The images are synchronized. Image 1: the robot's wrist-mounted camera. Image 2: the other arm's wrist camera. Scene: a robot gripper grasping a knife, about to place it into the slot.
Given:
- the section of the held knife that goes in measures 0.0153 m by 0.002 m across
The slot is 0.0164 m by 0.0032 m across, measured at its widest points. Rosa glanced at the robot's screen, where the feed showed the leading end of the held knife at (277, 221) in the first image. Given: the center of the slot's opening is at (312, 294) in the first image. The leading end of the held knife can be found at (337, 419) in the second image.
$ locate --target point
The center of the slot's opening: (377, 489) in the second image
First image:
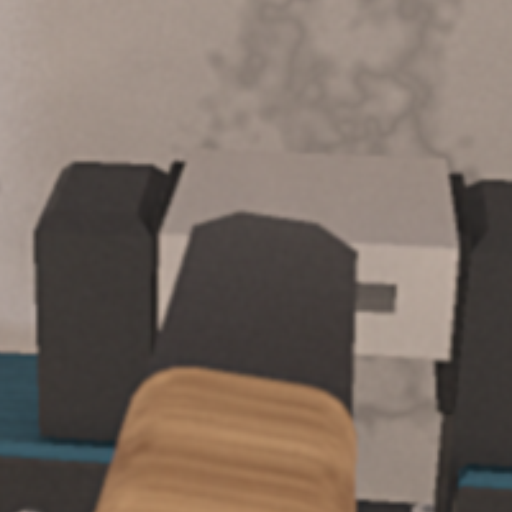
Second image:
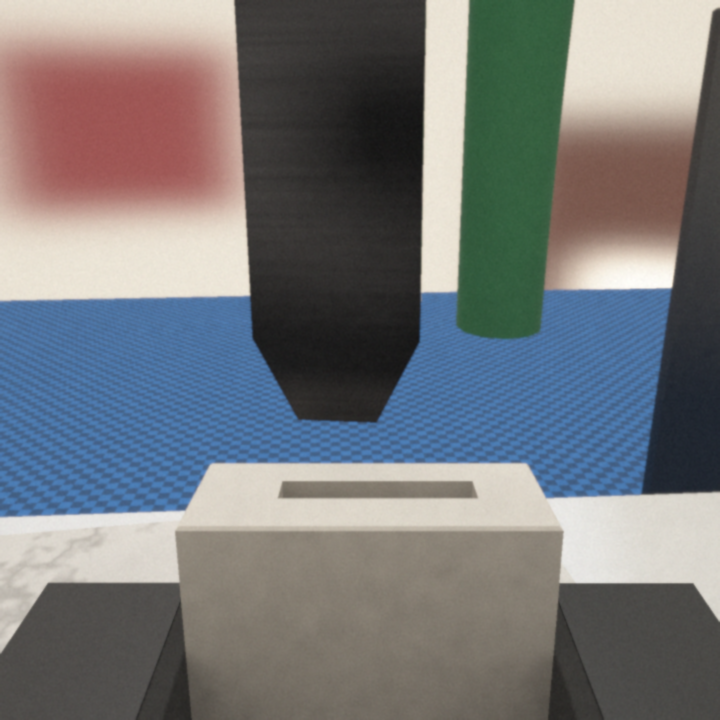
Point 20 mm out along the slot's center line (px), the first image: (305, 371)
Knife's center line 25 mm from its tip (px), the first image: (262, 314)
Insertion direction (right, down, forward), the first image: [0.13, -0.39, 0.91]
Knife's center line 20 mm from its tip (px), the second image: (334, 203)
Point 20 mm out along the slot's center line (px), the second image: (377, 249)
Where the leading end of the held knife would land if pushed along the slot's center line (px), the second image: (338, 449)
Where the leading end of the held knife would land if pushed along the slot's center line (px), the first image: (279, 212)
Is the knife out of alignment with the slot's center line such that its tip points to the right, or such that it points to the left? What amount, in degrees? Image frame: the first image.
0°
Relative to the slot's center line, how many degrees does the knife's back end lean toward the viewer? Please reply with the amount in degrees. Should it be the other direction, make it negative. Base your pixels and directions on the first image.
0
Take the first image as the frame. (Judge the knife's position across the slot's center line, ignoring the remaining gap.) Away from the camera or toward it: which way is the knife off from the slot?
toward
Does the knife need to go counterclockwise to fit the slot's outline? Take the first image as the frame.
Yes
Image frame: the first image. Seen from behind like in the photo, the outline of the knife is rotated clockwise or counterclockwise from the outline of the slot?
clockwise
